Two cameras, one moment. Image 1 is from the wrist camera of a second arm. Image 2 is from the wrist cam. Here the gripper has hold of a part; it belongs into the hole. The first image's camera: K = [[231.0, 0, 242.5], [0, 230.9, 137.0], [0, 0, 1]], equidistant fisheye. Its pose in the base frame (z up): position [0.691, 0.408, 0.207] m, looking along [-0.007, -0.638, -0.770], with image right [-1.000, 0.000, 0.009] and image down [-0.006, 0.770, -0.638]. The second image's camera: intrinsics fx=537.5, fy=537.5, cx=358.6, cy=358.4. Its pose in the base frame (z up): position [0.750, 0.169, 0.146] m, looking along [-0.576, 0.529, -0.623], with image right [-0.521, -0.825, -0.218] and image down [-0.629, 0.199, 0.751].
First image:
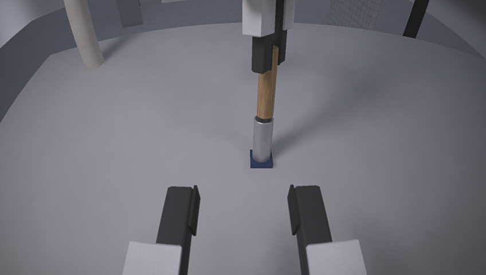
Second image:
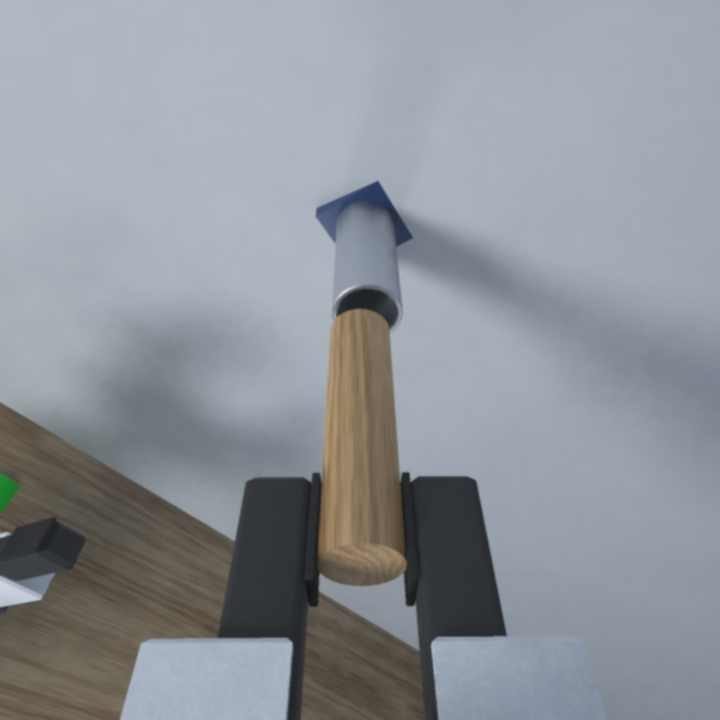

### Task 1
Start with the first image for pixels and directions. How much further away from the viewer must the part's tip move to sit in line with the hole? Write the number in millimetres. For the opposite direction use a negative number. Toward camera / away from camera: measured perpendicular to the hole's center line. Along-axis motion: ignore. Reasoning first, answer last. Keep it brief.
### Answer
The first image: leading end at x=265, y=114, hole at x=263, y=118
The second image: leading end at x=359, y=333, hole at x=367, y=314
Let g be the gap along the axis, d the offset away from the first image's camera, and s the offset to the right in the first image
s ≈ 0.8 mm
In the first image it looks 3.8 mm out along the axis: 0.86 g + 0.51 d = 3.8
In the second image it looks -2.2 mm across the axis (right is positive): 0.92 d + 0.39 s = -2.2
Solving: g = 6.0 mm, d = -2.7 mm
Answer: +2.7

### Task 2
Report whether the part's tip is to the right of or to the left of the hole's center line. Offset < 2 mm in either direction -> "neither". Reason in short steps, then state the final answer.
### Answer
Leading end at x=265, y=114, hole at x=263, y=118
Gap along the axis ≈ 6.0 mm
Pushed straight in, it lands at x=264, y=119
Its miss has a component of 0.8 px to the right
Scale that way ≈ 0.99 px/mm
Offset = 0.8 / 0.99 = 0.8 mm
Answer: neither
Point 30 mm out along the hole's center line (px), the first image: x=265, y=91
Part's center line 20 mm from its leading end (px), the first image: x=266, y=96
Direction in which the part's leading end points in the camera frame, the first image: [-0.01, 0.82, 0.58]
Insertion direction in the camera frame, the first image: [-0.01, 0.82, 0.58]
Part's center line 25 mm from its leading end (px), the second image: x=360, y=398
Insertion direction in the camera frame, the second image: [0.00, -0.67, 0.74]
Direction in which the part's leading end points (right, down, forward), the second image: [0.00, -0.67, 0.74]
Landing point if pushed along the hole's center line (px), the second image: x=359, y=319

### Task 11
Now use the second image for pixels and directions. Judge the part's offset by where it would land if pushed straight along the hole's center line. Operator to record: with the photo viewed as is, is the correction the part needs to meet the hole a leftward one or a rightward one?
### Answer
Rightward

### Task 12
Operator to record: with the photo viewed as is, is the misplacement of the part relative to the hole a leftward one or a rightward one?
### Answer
Leftward
